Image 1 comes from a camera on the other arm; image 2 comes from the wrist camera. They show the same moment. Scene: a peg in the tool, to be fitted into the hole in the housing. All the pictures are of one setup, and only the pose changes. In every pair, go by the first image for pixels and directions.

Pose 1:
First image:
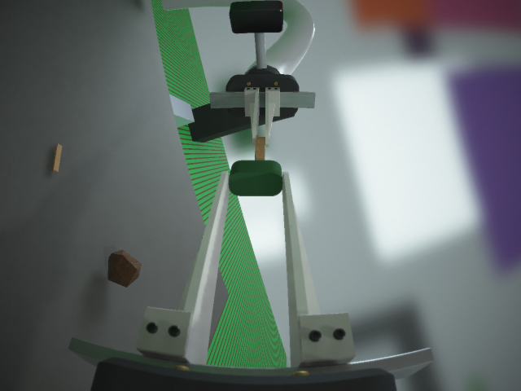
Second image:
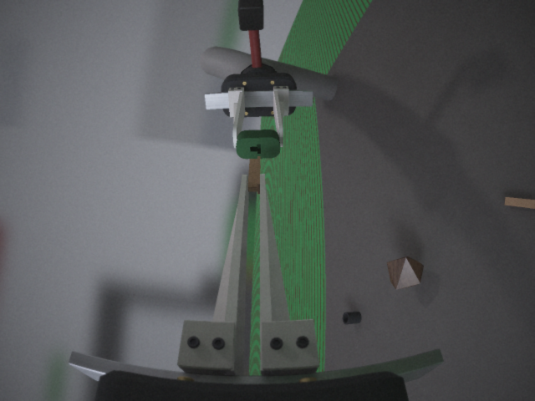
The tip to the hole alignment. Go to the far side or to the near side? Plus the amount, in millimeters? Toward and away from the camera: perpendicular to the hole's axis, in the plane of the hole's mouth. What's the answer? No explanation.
0.0 mm
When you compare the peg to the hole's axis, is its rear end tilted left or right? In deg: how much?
0°
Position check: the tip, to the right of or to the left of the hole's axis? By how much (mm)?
0.0 mm
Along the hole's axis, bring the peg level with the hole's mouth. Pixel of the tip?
(259, 172)

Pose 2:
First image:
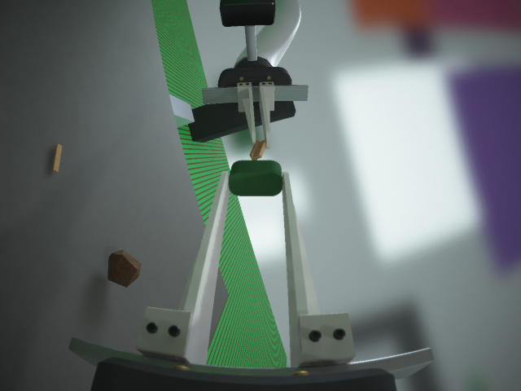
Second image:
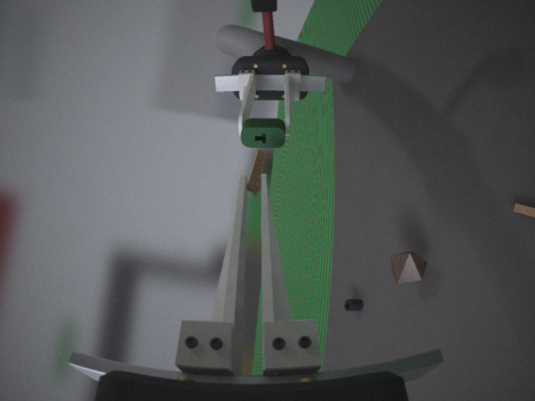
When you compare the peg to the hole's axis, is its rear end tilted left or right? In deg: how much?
Right, 7°
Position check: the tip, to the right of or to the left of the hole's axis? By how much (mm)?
Left, 3.1 mm
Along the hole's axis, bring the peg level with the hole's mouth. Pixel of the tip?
(255, 172)

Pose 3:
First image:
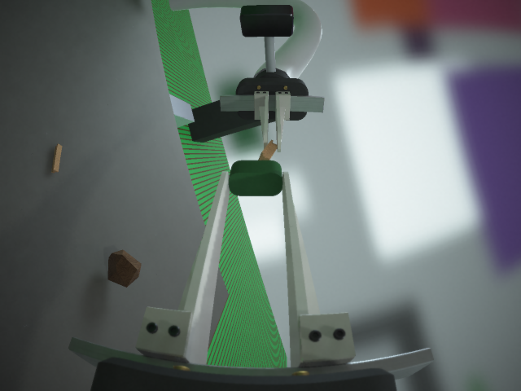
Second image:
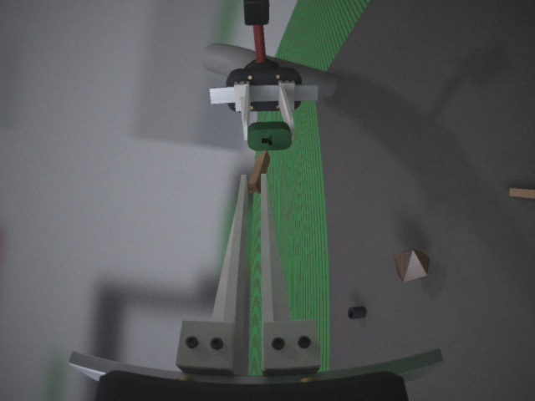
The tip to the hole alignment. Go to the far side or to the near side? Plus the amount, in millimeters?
Near side, 1.2 mm
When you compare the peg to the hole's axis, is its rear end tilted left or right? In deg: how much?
Right, 14°
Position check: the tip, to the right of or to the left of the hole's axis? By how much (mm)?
Right, 3.2 mm
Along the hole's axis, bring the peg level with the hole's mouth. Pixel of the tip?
(263, 173)
